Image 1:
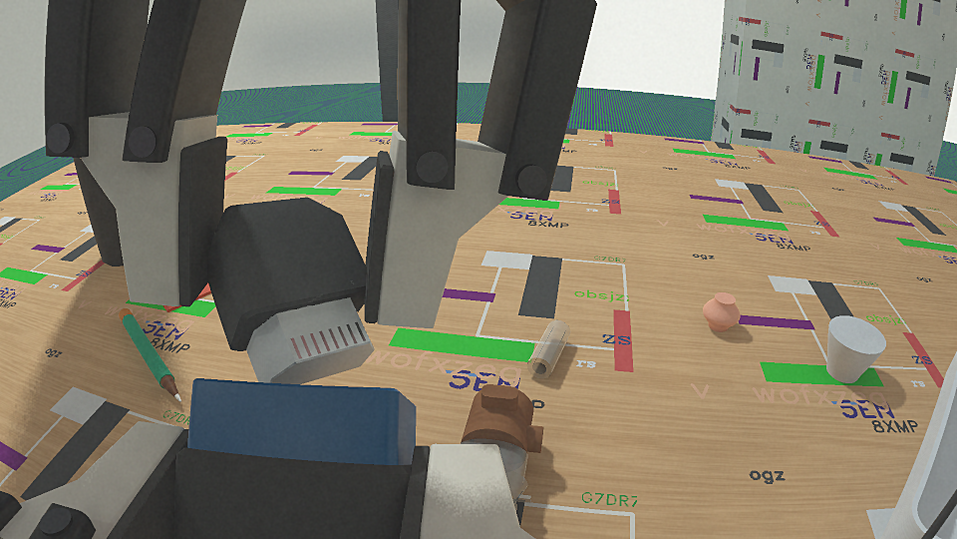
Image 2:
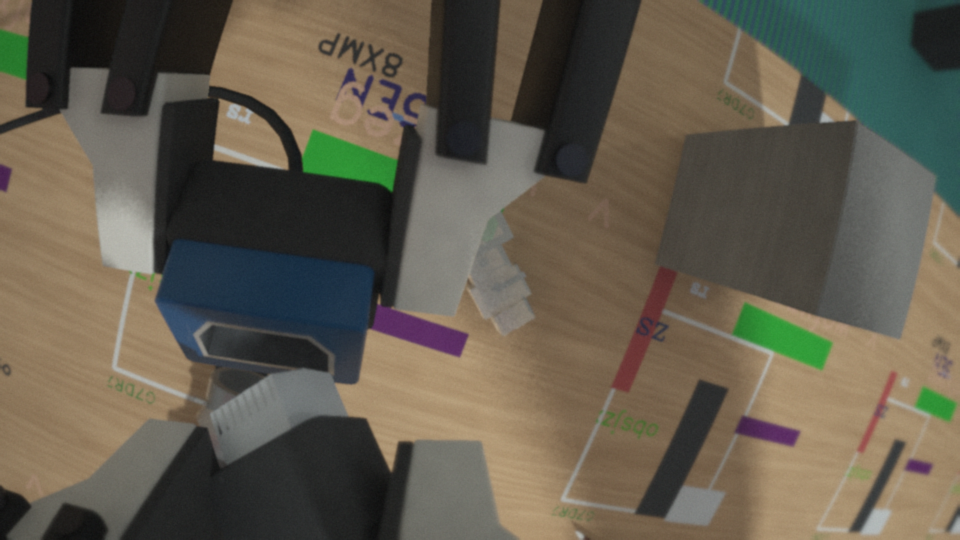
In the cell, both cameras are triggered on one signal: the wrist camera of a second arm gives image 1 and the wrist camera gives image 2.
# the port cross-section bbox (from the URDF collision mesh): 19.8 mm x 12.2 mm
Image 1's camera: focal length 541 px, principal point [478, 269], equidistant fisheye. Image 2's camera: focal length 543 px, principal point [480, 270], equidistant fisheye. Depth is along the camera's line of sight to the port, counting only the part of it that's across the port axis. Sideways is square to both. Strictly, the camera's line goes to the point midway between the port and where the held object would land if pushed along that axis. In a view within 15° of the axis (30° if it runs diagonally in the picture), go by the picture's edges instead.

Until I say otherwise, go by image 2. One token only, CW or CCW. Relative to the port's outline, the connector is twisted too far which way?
CCW
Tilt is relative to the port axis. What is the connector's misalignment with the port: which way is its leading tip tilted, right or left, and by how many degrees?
Left, 28 degrees
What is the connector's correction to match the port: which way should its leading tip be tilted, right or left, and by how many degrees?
Right, 28 degrees
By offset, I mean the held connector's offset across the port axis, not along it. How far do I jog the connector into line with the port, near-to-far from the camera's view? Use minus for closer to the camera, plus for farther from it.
-6.5 mm
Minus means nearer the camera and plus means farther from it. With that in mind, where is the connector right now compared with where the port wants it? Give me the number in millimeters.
+6.5 mm
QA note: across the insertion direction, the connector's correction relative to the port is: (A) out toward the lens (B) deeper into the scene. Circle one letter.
A
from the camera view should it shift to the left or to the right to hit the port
to the left
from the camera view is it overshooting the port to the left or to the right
to the right
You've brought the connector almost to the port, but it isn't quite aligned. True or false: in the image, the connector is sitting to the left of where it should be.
False
